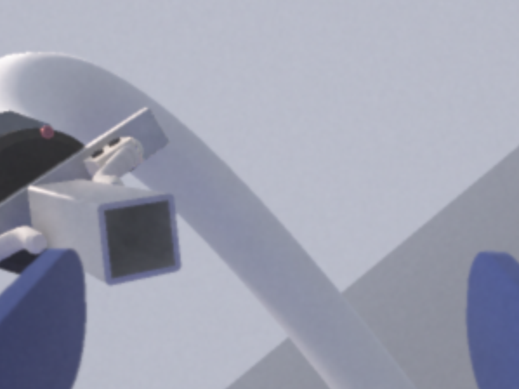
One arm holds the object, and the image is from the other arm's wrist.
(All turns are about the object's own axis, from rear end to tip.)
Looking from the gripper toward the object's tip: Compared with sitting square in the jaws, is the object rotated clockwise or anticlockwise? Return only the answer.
Anticlockwise
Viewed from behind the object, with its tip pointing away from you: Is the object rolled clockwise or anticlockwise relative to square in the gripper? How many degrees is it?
26° anticlockwise
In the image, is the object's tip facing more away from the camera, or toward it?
Toward
